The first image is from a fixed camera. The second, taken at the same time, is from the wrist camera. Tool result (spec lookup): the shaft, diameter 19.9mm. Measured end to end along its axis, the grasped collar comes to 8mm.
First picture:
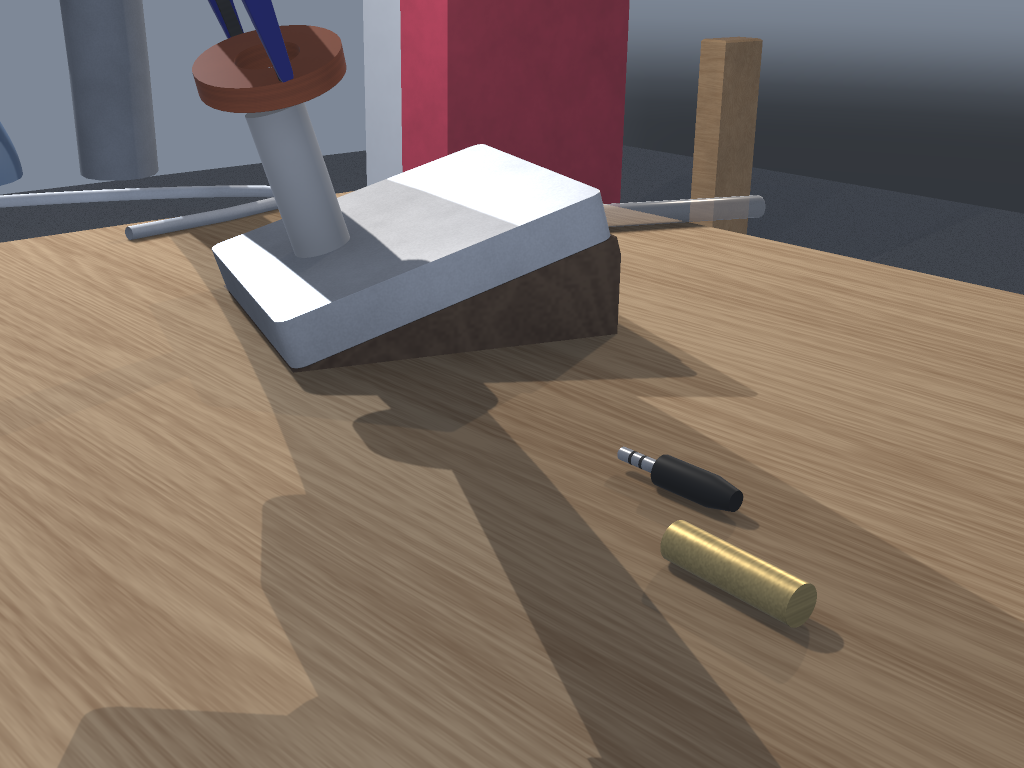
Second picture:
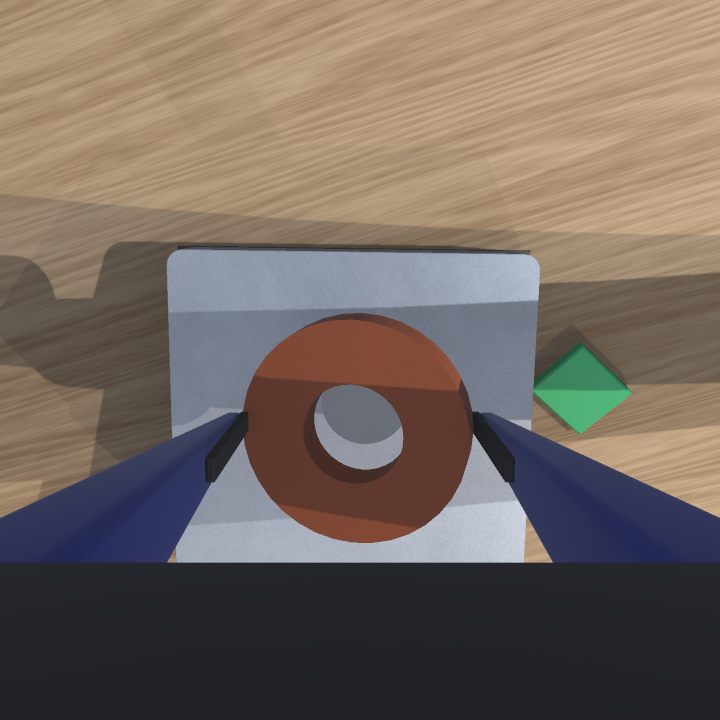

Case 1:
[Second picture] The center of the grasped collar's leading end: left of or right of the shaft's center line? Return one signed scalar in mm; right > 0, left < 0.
-0.9
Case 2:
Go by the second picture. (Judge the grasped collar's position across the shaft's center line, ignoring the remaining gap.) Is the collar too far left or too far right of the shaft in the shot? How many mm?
Left, 0.9 mm
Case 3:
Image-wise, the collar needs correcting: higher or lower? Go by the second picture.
Higher
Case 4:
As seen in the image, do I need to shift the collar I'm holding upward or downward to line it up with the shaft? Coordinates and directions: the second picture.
upward
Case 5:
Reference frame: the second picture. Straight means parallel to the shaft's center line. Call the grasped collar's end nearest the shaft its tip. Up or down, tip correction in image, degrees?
Down 2°
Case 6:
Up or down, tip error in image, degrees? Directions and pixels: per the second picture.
Up 2°
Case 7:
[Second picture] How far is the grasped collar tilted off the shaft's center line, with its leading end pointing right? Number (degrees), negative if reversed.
13
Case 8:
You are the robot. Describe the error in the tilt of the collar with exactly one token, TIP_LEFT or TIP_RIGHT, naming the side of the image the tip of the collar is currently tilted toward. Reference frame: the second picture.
TIP_RIGHT
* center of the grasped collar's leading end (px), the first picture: (273, 79)
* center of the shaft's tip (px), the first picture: (274, 107)
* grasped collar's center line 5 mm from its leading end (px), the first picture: (269, 65)
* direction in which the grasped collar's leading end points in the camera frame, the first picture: [0.11, 0.78, 0.61]
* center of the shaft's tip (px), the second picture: (365, 401)
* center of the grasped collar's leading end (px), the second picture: (361, 422)
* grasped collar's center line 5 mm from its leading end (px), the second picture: (356, 429)
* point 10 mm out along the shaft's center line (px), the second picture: (365, 413)
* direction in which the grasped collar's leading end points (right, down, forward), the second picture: [0.23, -0.22, 0.95]
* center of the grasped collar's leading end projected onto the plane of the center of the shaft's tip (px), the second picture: (361, 412)
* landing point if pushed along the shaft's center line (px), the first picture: (281, 104)
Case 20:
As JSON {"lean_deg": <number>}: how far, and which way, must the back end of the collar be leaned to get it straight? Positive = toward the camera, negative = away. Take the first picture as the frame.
{"lean_deg": -13}
